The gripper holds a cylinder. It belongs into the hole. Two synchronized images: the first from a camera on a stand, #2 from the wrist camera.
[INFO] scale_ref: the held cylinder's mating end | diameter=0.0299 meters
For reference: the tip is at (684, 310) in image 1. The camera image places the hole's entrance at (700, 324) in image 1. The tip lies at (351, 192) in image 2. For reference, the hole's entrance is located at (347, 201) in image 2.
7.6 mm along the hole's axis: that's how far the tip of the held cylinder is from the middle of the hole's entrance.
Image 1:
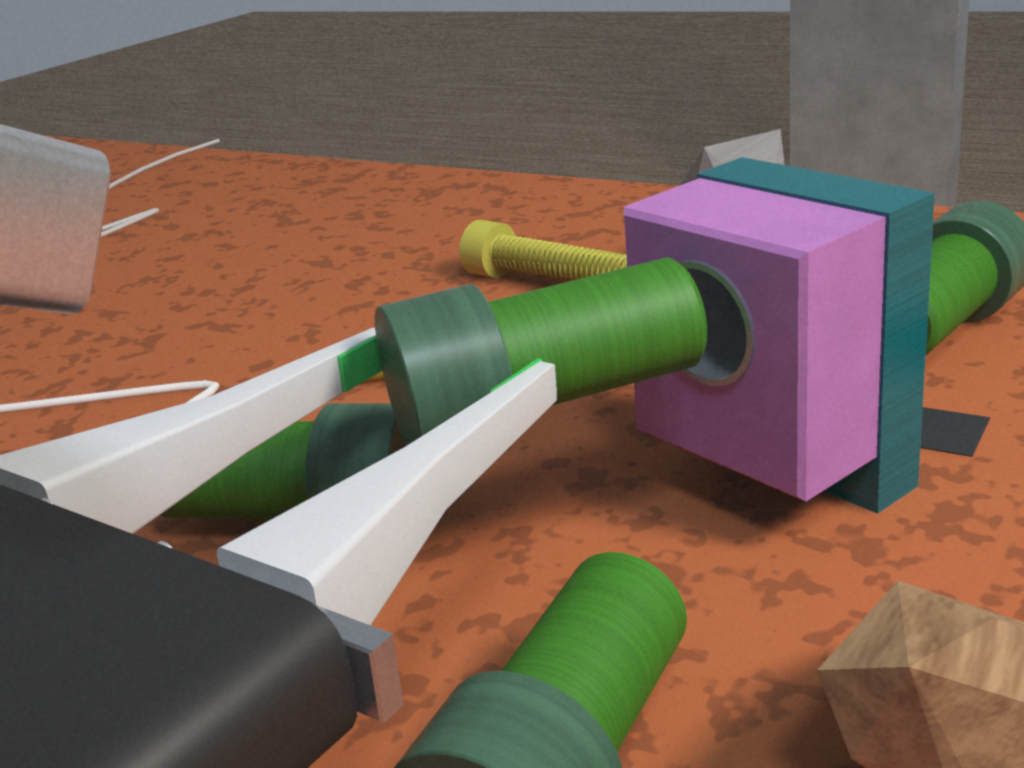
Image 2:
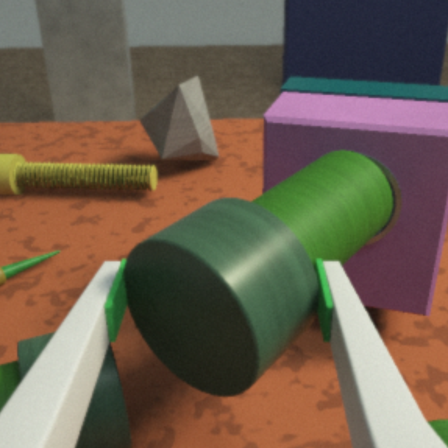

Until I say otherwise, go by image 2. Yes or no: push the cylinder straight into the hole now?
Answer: No. Tilt the cylinder's back end 21° to the right and 5° toward the viewer, pivoting on its tip. Shift the cylinder 7.2 mm away from the viewer. Then guide it straight in.
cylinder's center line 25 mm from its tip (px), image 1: (597, 333)
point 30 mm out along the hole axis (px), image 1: (622, 361)
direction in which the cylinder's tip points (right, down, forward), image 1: [0.94, -0.25, 0.23]
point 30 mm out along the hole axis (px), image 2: (336, 244)
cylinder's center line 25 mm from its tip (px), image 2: (310, 223)
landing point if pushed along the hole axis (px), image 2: (353, 183)
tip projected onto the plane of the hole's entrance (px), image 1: (704, 302)
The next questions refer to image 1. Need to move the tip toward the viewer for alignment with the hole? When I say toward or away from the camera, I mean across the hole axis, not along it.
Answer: no
